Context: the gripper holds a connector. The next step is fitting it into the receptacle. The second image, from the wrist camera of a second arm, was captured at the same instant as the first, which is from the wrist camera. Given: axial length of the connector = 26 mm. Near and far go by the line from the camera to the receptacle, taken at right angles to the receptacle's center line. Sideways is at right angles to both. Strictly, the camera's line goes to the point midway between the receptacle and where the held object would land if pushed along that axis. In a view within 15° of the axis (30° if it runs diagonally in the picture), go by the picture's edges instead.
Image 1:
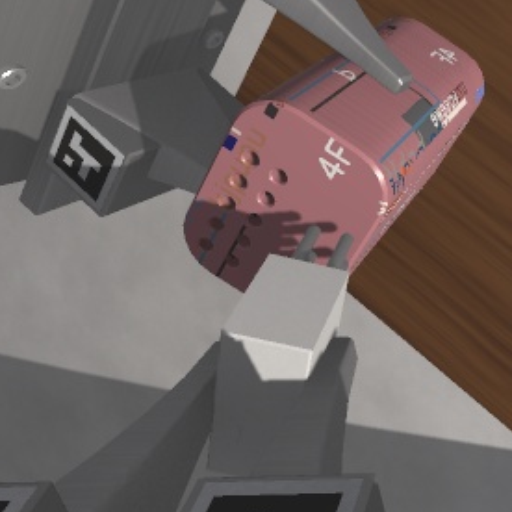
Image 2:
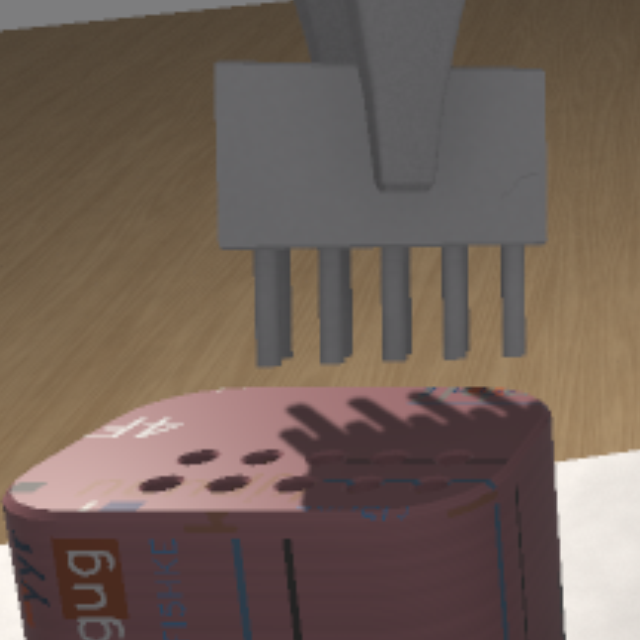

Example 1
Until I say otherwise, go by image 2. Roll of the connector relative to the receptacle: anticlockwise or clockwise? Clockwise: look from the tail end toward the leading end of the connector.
Anticlockwise

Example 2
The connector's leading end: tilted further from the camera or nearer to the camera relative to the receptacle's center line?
Nearer

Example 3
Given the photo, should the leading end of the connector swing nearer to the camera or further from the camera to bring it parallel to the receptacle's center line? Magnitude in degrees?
Further, 10°

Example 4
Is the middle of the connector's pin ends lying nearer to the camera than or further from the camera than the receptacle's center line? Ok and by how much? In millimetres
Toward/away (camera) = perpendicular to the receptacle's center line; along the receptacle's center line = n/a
Further, 16.0 mm

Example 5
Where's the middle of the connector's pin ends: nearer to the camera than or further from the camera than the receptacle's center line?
Further

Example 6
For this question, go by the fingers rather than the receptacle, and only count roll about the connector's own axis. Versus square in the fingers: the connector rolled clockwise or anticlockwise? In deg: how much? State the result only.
Clockwise, 19°
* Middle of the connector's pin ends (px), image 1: (322, 283)
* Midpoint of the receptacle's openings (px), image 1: (240, 212)
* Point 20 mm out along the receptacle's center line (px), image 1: (154, 283)
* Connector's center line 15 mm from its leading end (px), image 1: (287, 352)
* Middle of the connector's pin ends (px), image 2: (397, 357)
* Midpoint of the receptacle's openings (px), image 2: (311, 470)
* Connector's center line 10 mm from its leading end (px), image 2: (395, 246)
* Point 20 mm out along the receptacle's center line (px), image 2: (284, 216)
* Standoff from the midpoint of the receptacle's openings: 3.4 mm
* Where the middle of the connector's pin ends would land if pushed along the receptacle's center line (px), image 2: (400, 392)
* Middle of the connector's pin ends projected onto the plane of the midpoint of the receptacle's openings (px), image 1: (332, 271)

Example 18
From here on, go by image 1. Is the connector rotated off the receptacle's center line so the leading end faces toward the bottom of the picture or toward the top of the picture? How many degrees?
Up, 10°

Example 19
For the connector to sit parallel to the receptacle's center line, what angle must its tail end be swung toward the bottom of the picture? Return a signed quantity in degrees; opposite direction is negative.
-10

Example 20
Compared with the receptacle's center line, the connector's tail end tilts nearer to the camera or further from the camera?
Nearer
